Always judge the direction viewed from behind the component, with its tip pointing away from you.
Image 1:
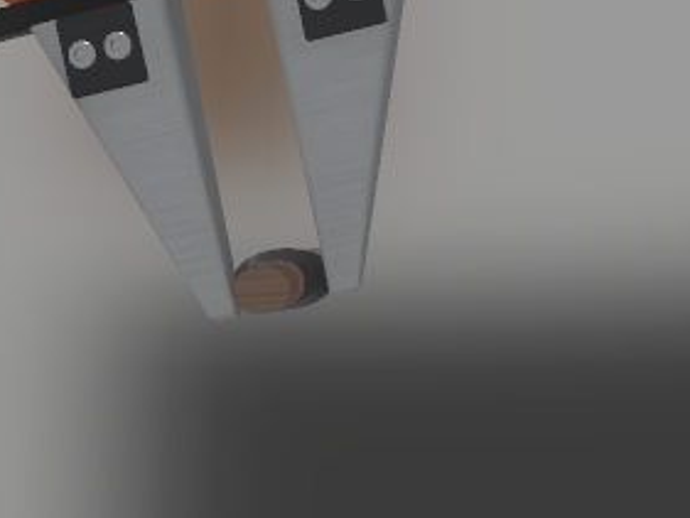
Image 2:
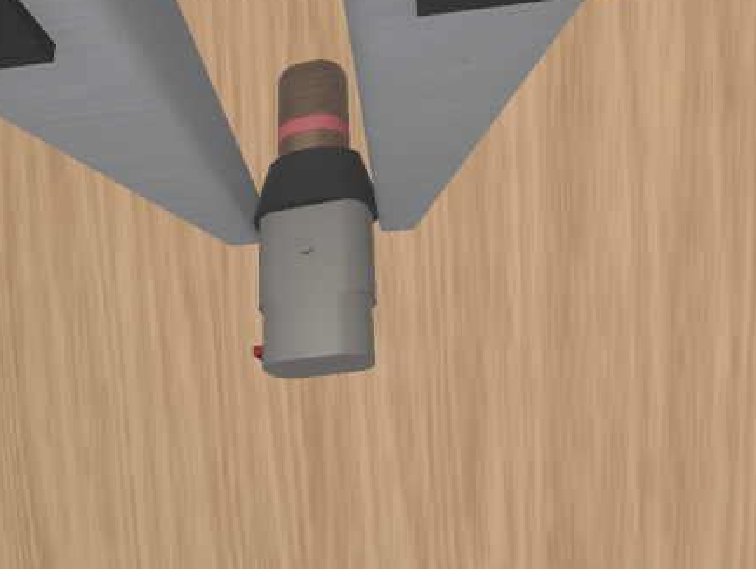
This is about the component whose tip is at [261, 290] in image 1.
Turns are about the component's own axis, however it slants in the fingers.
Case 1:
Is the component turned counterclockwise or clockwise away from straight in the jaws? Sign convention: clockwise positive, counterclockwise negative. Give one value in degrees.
-9

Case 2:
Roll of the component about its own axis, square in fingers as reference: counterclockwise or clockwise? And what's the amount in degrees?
9° counterclockwise
